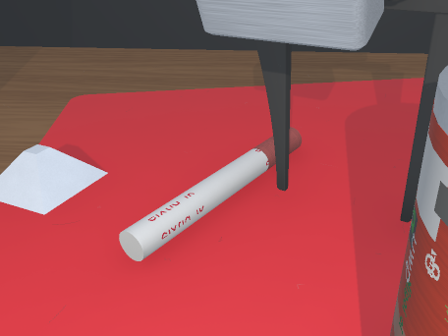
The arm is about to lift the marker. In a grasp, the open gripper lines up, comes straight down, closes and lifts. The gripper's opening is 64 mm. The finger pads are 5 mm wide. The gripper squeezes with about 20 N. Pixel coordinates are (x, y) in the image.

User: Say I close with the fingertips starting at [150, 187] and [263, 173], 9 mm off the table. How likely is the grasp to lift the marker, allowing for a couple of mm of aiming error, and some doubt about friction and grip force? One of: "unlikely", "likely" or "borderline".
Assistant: borderline
